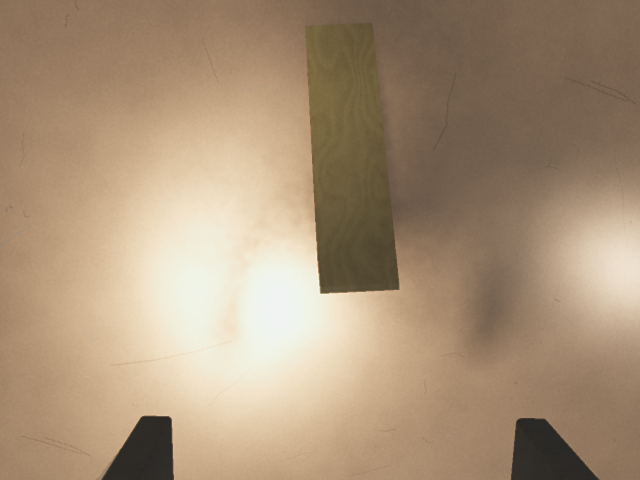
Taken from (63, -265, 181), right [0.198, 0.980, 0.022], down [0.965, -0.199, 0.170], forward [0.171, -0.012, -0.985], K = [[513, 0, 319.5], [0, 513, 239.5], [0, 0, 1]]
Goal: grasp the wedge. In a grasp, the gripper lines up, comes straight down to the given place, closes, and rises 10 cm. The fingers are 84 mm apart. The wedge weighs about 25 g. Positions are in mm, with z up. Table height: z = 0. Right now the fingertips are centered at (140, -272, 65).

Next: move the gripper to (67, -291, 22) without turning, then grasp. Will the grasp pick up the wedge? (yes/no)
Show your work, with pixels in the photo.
Open fingertips: (88, 179) and (363, 184)
Their height above the table: 22 mm
Way in: a finger hits the wedge at (390, 231).
Answer: no

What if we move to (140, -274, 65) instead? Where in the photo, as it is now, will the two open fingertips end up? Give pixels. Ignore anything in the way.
(164, 465) and (501, 467)

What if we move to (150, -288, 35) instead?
(154, 447) and (426, 448)

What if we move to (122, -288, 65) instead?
(91, 411) and (437, 413)

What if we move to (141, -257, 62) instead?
(234, 449) and (564, 450)

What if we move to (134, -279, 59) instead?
(146, 436) and (471, 438)

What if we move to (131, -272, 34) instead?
(193, 377) and (468, 380)
